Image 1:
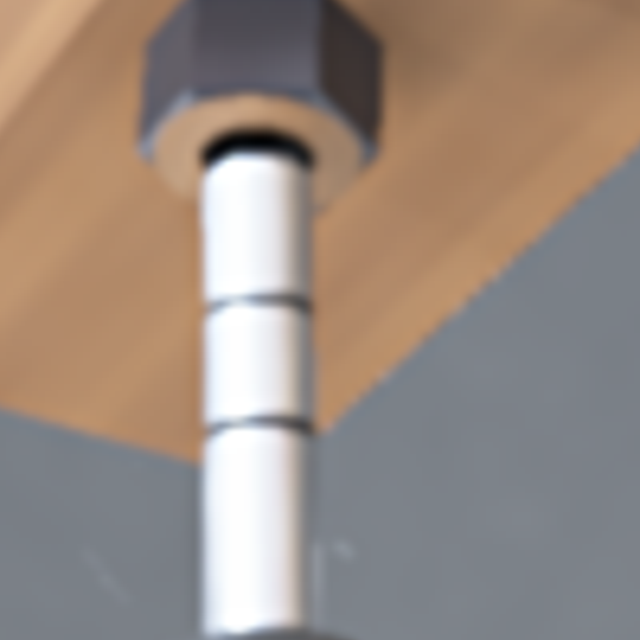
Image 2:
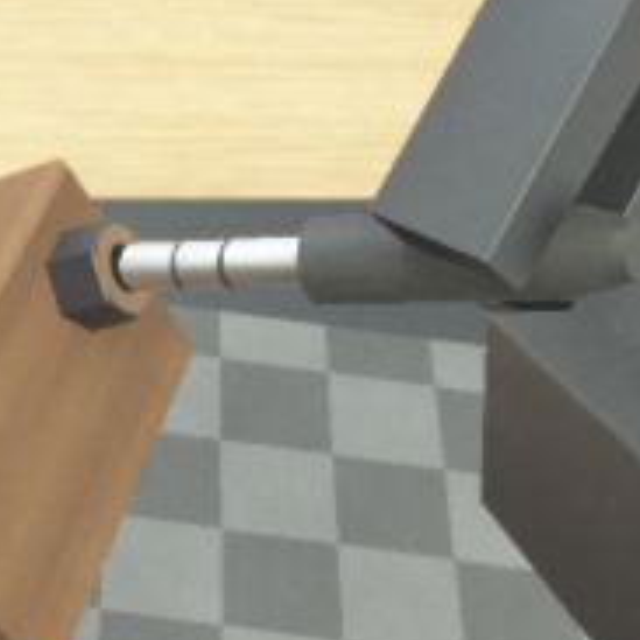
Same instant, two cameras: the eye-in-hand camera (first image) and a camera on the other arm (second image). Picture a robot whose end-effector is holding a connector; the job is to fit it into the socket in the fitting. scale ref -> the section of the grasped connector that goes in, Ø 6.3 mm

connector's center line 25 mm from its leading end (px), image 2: (285, 262)
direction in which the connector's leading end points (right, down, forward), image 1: [-0.01, -0.97, 0.25]
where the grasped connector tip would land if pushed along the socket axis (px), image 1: (259, 158)
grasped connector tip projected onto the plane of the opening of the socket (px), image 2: (124, 268)

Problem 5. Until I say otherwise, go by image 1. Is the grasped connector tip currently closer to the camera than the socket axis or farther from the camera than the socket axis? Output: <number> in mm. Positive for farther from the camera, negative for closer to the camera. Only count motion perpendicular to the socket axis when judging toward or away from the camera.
0
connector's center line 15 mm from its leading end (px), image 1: (261, 405)
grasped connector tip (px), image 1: (259, 166)
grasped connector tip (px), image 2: (128, 267)

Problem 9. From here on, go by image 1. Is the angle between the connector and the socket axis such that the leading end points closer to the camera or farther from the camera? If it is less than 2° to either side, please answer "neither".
closer

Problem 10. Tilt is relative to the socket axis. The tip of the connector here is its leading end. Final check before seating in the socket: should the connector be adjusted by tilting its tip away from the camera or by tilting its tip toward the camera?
It should be adjusted by tilting its tip 11° away from the camera.
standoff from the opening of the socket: 1 mm
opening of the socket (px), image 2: (124, 268)

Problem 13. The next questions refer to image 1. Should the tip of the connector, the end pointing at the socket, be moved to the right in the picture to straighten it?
Yes

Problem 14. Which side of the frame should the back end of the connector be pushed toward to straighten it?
Left
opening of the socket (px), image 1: (258, 158)
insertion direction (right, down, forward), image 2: [-0.75, 0.27, 0.60]
